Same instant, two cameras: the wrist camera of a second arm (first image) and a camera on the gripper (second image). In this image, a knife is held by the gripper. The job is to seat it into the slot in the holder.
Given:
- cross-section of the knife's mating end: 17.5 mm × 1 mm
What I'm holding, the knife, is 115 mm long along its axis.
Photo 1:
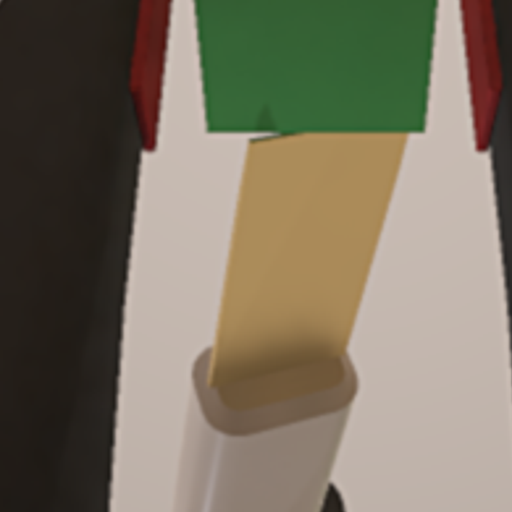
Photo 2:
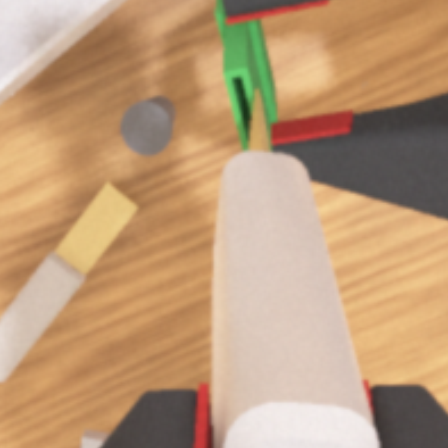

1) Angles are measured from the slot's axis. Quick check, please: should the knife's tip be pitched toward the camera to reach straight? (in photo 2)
Yes
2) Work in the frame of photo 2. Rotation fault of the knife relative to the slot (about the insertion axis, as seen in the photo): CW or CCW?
CW
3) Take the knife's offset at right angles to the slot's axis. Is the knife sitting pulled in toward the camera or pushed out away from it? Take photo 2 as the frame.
Pushed out away from the camera, 2 mm.
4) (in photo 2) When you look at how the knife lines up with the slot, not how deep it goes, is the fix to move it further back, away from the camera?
No
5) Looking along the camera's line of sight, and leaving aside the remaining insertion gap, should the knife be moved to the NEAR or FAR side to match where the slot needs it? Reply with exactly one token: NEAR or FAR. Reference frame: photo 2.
NEAR
